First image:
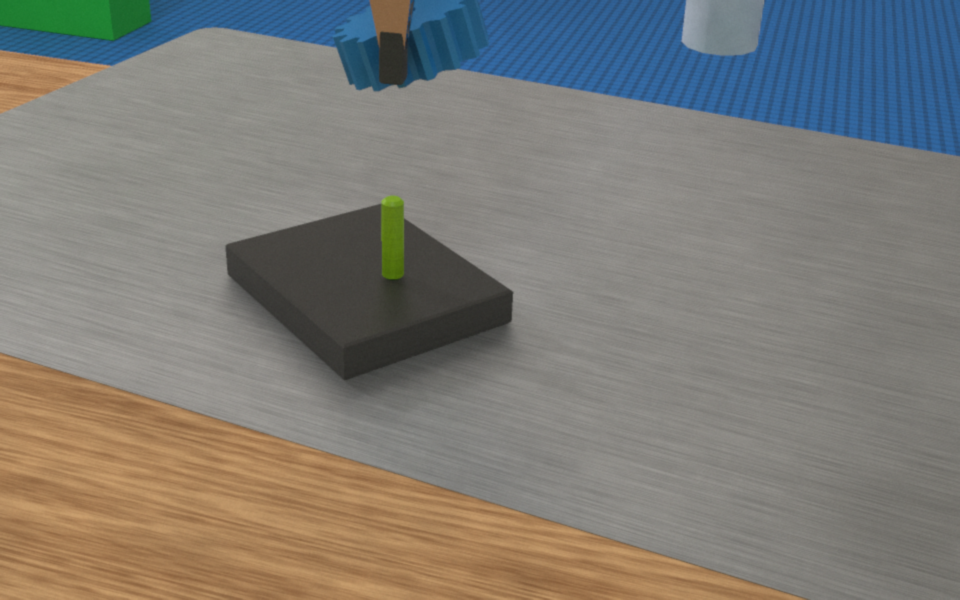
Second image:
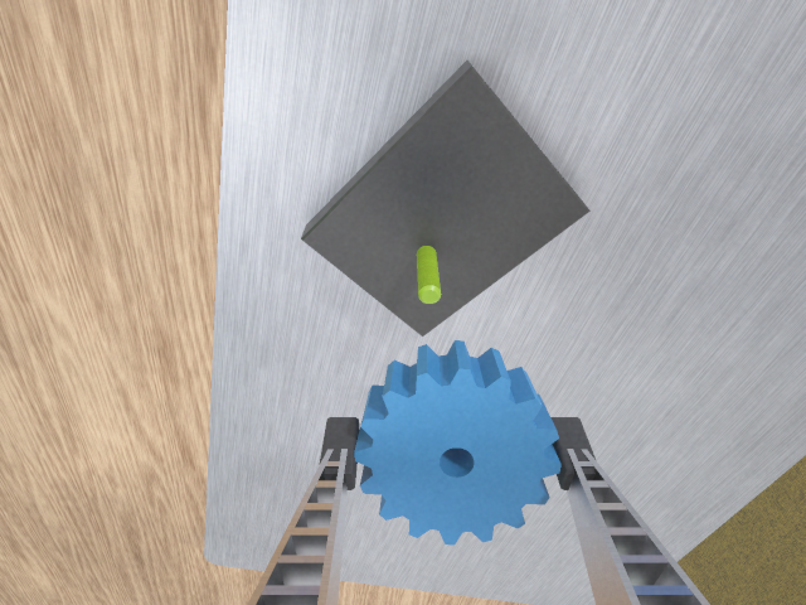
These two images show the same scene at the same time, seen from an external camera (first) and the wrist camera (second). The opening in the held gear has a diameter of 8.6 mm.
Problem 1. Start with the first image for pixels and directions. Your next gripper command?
Tilt the held gear's tail end 17.8° right, pivoting on its leading end. Move the held gear 9.1 mm left and 2.5 mm to the near side. Then guide it straight on.
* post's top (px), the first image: (392,198)
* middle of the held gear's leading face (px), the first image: (418,60)
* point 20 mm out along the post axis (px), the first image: (392,147)
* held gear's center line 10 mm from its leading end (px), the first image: (410,33)
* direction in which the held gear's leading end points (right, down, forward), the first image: [0.27, 0.84, 0.47]
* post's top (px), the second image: (429,296)
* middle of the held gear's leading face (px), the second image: (452,424)
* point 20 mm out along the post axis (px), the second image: (432,331)
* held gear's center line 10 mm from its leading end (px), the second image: (454,445)
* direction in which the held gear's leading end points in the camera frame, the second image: [0.05, -0.30, 0.95]
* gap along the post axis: 51.7 mm
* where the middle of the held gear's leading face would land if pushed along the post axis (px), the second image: (440,315)
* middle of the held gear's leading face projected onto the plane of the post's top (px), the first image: (417,196)
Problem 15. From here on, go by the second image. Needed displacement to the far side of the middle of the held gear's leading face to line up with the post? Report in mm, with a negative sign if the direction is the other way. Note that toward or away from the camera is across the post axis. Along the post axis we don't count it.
-8.8
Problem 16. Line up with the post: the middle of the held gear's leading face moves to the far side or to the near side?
near side
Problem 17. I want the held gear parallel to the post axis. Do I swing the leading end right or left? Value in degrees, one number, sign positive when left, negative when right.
0.5
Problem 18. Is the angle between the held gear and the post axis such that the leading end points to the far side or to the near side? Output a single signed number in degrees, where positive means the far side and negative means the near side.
17.8
